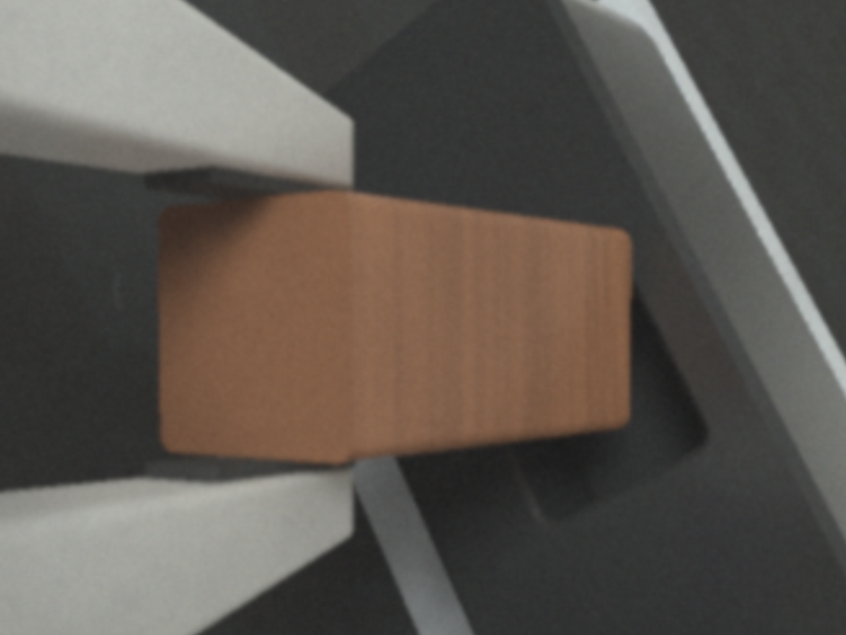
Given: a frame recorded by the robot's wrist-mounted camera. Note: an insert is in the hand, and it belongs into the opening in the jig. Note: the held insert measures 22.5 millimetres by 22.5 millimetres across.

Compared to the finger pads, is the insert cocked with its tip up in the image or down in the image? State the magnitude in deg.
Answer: Up, 1 deg
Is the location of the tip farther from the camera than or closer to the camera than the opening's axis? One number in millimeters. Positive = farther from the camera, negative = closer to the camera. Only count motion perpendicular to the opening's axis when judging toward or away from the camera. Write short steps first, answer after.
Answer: Tip at (542, 330), opening at (580, 397)
Gap along the axis ≈ 2.3 mm
Pushed straight in, it lands at (551, 330)
Its miss has a component of 27.8 px farther from the camera
Scale that way ≈ 7.67 px/mm
Offset = 27.8 / 7.67 = 3.6 mm
Final answer: +3.6
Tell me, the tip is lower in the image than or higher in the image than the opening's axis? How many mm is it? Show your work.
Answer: Tip at (542, 330), opening at (580, 397)
Gap along the axis ≈ 2.3 mm
Pushed straight in, it lands at (551, 330)
Its miss has a component of 67.4 px up in the image
Scale that way ≈ 8.48 px/mm
Offset = 67.4 / 8.48 = 7.9 mm
Final answer: Higher, 7.9 mm
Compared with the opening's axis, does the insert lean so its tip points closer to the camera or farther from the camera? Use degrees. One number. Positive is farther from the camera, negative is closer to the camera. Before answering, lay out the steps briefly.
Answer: If it were straight, the insert would be seen about 27° from end-on
It's seen about 30° from end-on
Its tail end leans 30 - 27 = 3° farther from the camera, so its tip points closer to the camera
Final answer: -3
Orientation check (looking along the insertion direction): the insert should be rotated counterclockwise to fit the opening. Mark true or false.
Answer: True
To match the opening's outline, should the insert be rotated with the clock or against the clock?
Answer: against
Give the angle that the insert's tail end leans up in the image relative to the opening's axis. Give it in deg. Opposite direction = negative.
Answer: 0
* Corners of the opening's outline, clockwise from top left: (464, 357), (617, 261), (708, 441), (544, 527)
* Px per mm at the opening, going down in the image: 8.5
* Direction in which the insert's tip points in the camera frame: [0.60, -0.05, 0.80]
